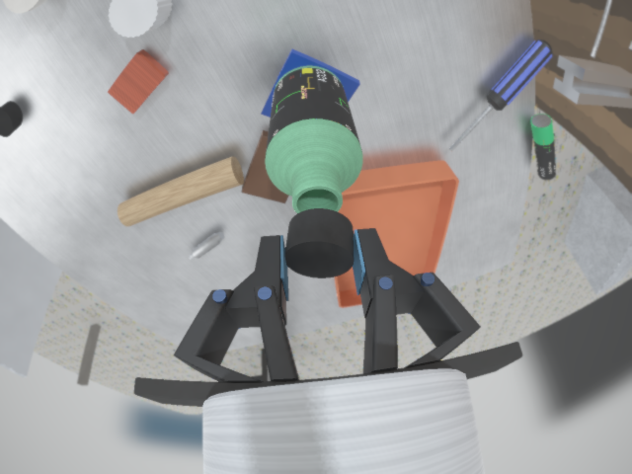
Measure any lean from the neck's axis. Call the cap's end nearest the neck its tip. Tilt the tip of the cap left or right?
Left
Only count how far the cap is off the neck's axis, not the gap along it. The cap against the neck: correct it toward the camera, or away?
toward the camera
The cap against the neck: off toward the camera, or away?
away
